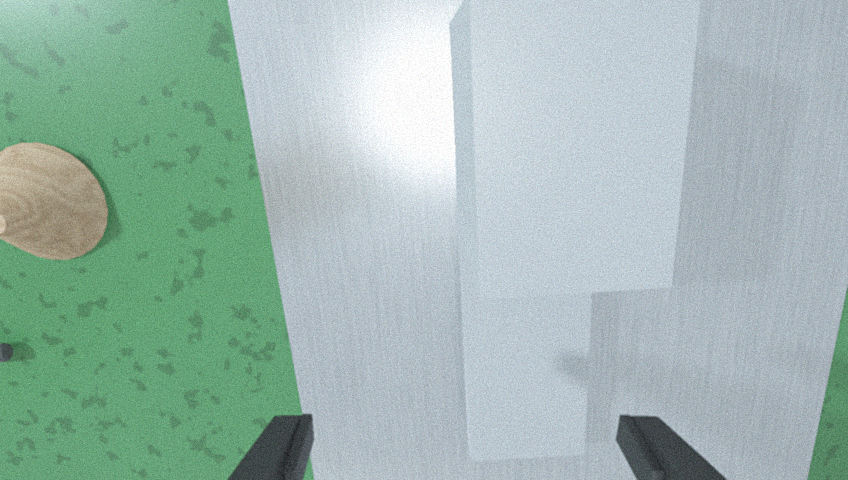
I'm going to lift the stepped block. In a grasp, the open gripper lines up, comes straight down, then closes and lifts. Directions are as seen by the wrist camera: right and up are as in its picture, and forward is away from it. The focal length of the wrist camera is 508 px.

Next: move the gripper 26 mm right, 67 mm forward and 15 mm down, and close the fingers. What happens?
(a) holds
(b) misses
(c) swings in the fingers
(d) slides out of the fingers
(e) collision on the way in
b

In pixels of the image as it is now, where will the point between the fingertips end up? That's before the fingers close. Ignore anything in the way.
(527, 397)
